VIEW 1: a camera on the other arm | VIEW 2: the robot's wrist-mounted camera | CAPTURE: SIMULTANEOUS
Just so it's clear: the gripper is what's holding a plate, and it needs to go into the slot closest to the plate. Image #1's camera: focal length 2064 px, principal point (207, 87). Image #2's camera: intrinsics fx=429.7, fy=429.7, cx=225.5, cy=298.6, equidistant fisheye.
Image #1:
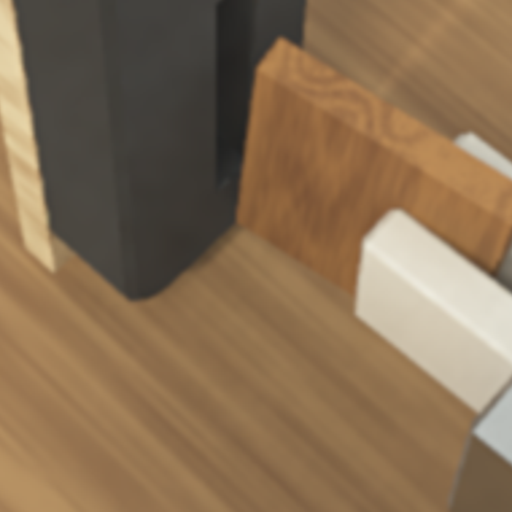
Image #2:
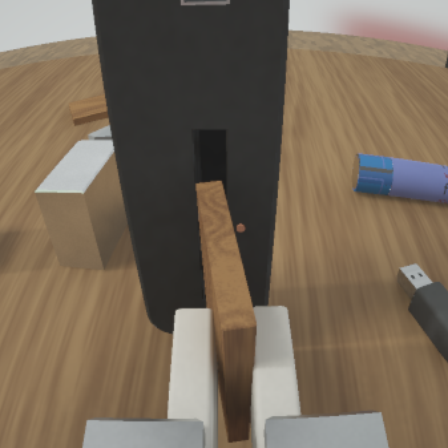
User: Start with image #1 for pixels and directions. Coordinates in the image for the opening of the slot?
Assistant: (234, 89)
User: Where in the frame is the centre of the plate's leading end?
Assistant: (255, 136)
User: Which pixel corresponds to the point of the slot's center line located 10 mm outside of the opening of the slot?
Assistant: (293, 137)
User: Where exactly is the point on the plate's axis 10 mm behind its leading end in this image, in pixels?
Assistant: (321, 177)
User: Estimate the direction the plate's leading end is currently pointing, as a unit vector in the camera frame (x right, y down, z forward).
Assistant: [-0.83, -0.52, 0.21]
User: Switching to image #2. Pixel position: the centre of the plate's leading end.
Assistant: (213, 263)
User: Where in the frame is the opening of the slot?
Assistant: (212, 227)
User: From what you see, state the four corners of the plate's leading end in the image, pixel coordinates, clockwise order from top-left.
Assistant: (195, 182), (221, 180), (226, 321), (208, 323)
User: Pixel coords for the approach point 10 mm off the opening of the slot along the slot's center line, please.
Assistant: (211, 256)
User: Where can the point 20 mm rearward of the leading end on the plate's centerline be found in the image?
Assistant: (226, 333)
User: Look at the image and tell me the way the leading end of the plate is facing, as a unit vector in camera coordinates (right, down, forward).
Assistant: [-0.15, -0.77, 0.62]
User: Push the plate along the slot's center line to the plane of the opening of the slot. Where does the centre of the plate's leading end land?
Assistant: (214, 253)
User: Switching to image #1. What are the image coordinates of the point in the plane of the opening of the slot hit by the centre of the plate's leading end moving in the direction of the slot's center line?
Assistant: (234, 118)
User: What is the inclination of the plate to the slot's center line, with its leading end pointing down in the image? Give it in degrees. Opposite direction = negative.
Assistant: 8
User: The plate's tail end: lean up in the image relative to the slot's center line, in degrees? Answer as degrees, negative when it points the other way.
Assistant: 8
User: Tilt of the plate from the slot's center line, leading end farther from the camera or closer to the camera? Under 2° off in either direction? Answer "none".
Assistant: Closer
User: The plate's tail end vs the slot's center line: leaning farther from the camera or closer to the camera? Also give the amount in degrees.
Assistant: 7° farther
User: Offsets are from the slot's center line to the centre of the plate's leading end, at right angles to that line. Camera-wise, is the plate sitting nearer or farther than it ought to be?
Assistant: farther
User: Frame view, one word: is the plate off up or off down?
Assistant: down
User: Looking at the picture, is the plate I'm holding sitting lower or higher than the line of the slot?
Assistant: lower
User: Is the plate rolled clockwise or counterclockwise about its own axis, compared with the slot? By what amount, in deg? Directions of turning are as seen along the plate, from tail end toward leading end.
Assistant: 1° counterclockwise
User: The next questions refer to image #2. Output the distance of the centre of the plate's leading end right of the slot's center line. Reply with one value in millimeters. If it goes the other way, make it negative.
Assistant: 0.7
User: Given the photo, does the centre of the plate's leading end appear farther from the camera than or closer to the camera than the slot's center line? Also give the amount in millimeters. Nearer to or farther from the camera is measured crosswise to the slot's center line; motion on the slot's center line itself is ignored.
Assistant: 7.9 mm farther
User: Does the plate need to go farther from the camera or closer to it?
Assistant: Closer to the camera, by 7.9 mm.
